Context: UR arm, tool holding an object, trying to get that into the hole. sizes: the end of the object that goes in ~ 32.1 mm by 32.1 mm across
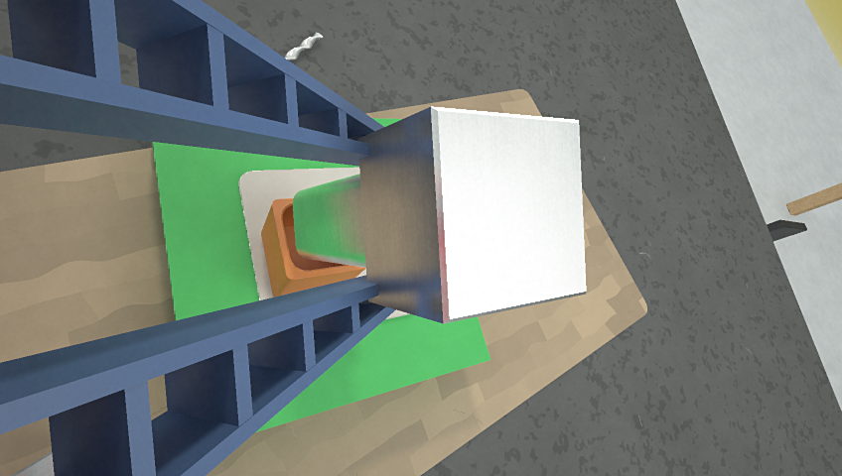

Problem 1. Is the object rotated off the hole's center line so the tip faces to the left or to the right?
left
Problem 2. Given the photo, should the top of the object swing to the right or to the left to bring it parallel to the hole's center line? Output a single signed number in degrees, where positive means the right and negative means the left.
-7.7
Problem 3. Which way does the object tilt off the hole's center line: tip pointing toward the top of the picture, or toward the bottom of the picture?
up
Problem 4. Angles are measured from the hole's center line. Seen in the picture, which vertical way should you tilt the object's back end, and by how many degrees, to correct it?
Up, 20.3°
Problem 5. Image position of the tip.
[328, 222]
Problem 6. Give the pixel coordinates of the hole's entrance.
[321, 234]
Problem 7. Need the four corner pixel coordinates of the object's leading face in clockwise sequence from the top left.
[291, 189], [357, 188], [361, 253], [296, 260]
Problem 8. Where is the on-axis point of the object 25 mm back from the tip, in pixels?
[348, 221]
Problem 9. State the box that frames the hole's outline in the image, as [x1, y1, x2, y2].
[279, 200, 361, 272]
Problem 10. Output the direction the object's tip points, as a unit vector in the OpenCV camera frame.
[-0.52, -0.01, 0.85]
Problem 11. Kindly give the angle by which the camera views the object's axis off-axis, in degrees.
20.0
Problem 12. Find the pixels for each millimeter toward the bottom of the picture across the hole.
1.8
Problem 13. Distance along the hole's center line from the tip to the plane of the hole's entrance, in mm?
16 mm
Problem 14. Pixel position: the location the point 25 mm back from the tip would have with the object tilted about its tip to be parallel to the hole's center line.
[343, 200]
